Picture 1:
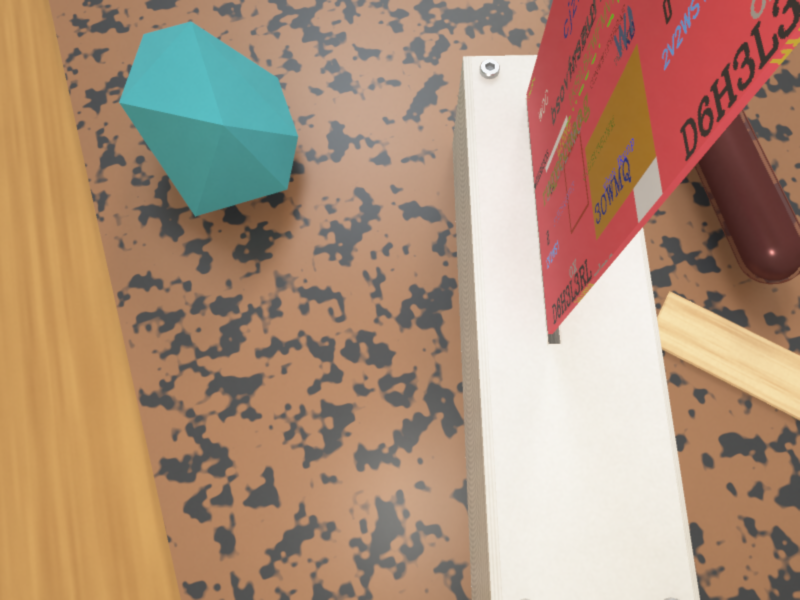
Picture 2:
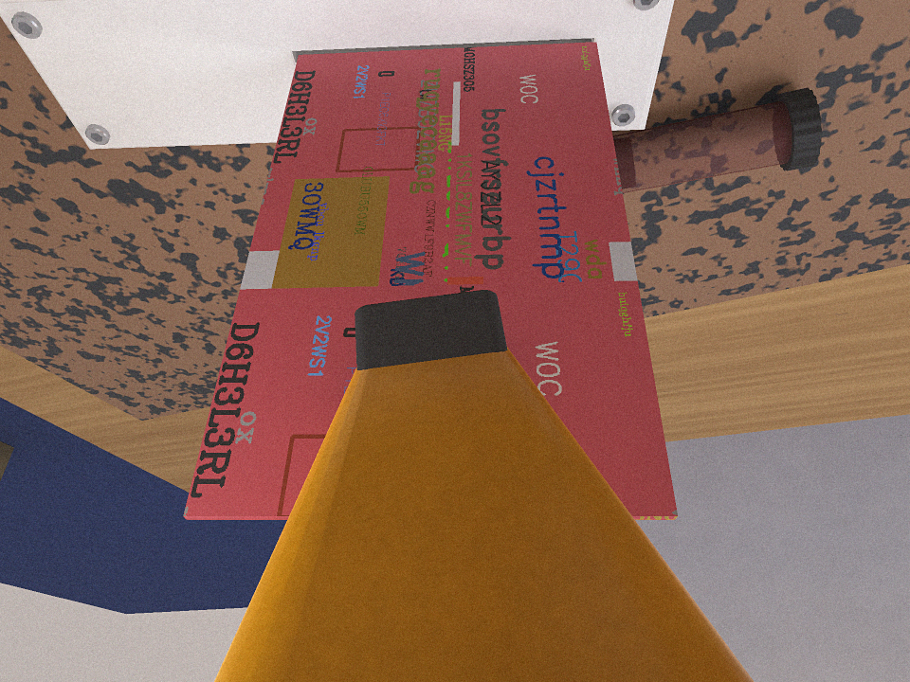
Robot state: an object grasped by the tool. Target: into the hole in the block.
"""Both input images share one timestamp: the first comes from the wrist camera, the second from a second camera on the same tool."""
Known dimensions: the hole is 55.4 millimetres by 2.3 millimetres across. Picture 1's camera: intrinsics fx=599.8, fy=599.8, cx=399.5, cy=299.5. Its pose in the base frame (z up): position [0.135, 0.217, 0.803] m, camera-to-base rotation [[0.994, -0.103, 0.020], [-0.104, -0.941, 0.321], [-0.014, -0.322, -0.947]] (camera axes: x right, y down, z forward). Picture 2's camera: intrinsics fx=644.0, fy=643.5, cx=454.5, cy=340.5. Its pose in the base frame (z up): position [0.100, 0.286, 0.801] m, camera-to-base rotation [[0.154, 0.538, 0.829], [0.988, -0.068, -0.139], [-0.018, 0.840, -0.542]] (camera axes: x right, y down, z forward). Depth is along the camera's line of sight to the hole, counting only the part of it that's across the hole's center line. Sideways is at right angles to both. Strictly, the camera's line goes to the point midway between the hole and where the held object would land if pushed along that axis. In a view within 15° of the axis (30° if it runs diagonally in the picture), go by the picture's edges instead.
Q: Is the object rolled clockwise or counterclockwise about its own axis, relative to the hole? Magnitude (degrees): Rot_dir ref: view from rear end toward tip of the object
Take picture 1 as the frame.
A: 0 degrees
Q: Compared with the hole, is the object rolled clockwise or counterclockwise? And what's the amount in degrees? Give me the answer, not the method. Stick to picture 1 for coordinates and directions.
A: 0 degrees
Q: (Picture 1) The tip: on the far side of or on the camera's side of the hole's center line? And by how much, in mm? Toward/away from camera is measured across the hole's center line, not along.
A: 0.3 mm to the far side
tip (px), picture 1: [538, 205]
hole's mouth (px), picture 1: [542, 212]
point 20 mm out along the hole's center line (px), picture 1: [566, 159]
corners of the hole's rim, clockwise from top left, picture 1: [526, 99], [537, 99], [560, 343], [548, 343]
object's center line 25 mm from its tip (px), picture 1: [569, 134]
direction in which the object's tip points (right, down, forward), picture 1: [0.01, 0.32, 0.95]
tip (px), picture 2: [445, 50]
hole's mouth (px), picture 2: [441, 51]
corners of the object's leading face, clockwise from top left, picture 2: [306, 53], [588, 41], [588, 46], [307, 58]
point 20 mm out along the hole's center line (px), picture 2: [438, 122]
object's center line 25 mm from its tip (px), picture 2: [441, 142]
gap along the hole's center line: 1.2 mm
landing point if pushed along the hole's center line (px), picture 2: [445, 46]
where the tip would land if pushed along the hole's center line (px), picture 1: [537, 208]
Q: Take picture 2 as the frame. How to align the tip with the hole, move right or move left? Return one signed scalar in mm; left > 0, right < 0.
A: 0.8
